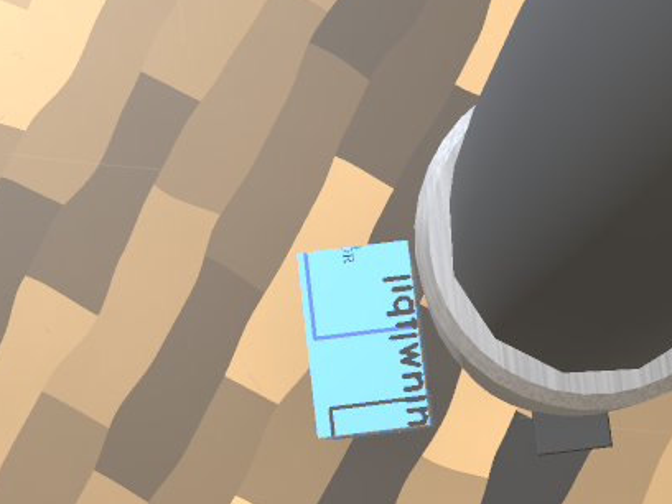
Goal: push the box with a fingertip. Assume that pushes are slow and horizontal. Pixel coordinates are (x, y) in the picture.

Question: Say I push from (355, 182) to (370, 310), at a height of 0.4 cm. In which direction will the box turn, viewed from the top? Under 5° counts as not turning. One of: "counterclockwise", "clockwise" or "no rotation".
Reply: no rotation
